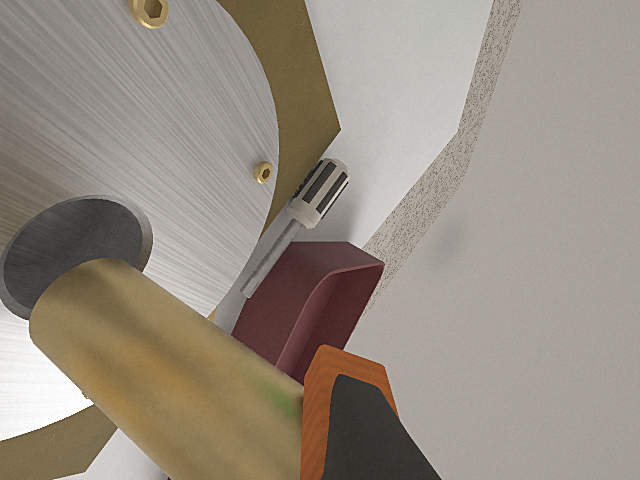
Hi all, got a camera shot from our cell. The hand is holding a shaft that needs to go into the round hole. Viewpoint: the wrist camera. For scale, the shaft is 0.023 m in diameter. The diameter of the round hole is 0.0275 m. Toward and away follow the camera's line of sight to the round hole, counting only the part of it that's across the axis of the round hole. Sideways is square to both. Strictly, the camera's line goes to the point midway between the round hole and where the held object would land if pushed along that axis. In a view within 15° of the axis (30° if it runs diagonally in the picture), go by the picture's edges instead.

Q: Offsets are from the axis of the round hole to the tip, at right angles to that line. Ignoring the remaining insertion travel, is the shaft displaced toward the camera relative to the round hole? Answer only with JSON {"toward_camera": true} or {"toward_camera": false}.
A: {"toward_camera": false}

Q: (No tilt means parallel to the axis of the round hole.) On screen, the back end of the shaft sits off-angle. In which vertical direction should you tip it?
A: Down

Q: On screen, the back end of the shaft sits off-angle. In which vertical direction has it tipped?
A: Up

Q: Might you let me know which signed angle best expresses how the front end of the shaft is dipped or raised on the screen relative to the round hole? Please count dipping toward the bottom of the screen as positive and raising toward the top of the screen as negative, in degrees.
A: +4°

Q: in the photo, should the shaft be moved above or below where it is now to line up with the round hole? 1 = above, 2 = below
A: 1
